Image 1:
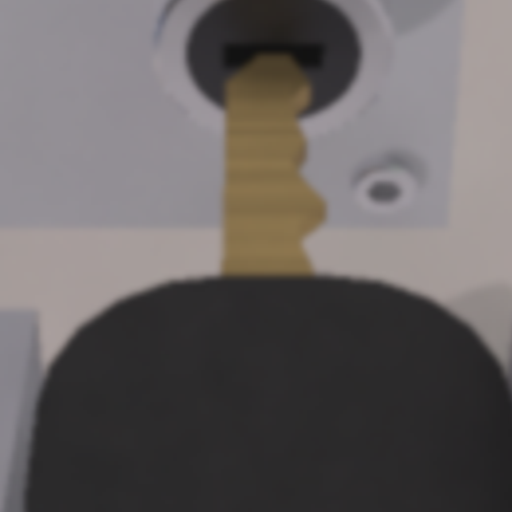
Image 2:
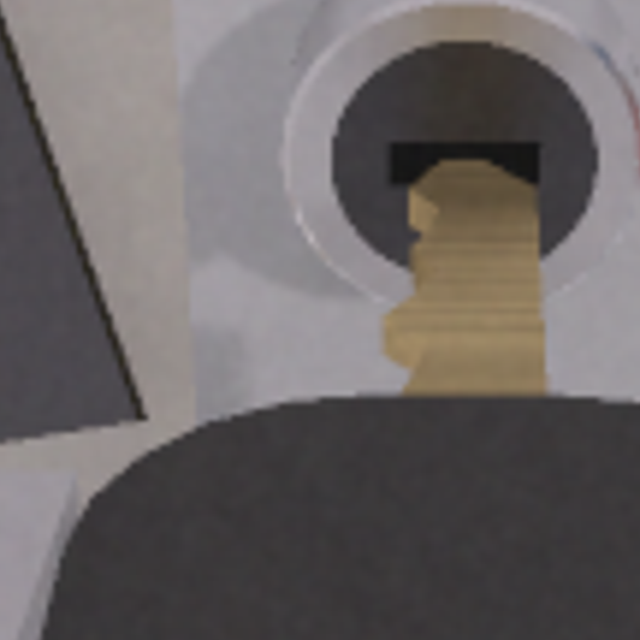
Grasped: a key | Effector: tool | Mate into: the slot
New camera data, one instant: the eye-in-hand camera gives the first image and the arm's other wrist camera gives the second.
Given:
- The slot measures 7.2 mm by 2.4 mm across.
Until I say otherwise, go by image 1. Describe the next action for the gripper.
It's lined up and straight, so push it straight in.
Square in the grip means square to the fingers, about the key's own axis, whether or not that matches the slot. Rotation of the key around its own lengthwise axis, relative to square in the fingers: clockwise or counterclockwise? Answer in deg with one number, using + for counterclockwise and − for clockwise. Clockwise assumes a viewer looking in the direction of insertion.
0
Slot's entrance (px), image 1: (273,55)
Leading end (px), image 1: (274,65)
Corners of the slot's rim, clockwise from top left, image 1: (222,42), (324,42), (323,68), (223,68)
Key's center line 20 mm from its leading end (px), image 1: (274,267)
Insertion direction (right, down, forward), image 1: [0.00, -0.62, 0.78]
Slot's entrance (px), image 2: (464,163)
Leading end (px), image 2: (463,178)
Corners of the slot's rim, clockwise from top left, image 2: (387,140), (540,140), (540,186), (388,186)
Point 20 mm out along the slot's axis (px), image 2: (464,379)
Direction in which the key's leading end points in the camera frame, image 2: [0.00, -0.43, 0.90]
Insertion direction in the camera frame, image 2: [0.00, -0.43, 0.90]
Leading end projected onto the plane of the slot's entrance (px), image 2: (463,166)
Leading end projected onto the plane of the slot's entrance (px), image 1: (274,54)
